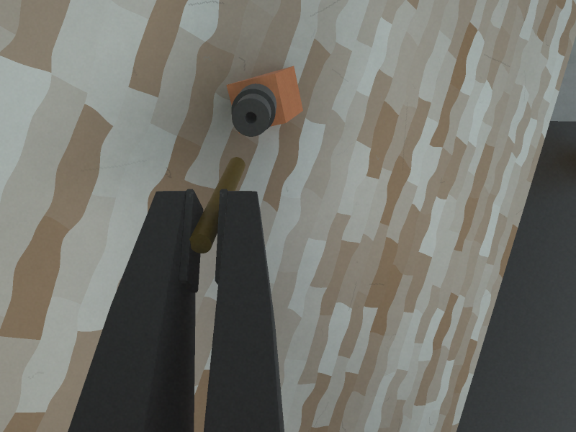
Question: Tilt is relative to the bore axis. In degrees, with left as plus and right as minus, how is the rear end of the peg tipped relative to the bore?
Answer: +5°
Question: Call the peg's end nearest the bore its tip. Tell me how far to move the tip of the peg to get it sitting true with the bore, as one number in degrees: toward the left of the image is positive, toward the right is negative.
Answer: 5°
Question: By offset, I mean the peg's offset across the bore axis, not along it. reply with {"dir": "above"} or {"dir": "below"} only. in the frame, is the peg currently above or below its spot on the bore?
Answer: {"dir": "below"}
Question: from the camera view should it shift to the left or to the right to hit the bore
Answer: to the left
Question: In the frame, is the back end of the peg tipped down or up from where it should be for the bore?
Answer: down
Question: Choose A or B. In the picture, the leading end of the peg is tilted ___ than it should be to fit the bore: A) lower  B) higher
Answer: B
